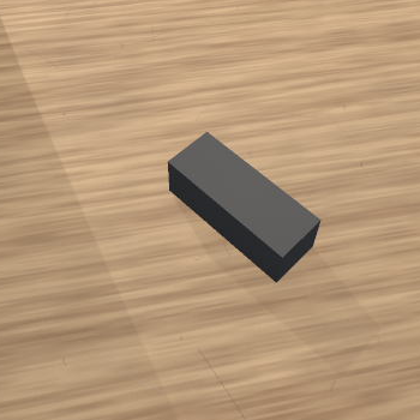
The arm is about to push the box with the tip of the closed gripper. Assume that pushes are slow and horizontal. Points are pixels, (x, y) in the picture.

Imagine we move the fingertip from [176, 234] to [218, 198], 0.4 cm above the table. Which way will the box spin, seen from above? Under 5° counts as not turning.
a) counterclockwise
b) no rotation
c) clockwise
c
